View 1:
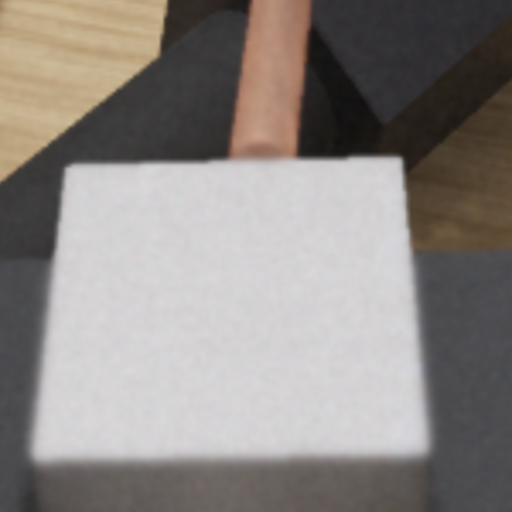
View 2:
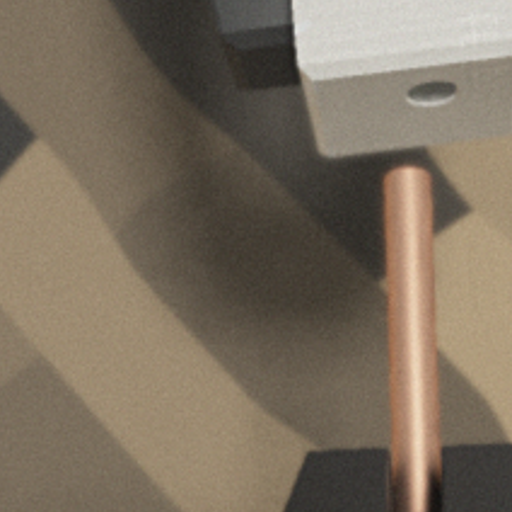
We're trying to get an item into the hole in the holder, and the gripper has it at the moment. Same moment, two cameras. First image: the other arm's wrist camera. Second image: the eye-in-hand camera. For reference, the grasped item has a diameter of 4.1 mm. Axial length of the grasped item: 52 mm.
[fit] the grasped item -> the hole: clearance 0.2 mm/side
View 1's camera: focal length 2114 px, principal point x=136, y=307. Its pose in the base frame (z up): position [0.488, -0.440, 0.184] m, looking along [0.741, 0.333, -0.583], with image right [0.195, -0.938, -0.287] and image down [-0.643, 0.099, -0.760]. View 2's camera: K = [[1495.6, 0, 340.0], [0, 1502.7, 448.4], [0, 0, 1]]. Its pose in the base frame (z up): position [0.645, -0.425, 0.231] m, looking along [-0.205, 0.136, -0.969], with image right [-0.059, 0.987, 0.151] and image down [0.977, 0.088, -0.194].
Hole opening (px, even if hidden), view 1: x=213, y=239
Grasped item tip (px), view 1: x=261, y=163
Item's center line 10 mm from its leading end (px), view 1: x=272, y=74
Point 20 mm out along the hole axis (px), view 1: x=217, y=58
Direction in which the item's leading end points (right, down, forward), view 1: [-0.12, 0.64, -0.76]
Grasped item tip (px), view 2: x=407, y=173
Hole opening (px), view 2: x=432, y=93
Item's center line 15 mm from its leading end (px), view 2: x=412, y=340
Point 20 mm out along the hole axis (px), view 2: x=457, y=311
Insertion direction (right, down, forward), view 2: [-0.10, -0.97, 0.21]
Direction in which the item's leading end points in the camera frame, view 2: [-0.02, -0.98, 0.20]
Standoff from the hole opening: 7 mm
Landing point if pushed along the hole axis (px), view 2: x=398, y=96
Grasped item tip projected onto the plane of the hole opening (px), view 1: x=262, y=233
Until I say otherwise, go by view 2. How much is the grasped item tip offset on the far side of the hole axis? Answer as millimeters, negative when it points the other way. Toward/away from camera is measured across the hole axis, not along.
0
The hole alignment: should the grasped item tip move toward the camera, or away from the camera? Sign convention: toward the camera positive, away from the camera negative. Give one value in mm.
0
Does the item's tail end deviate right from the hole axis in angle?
No
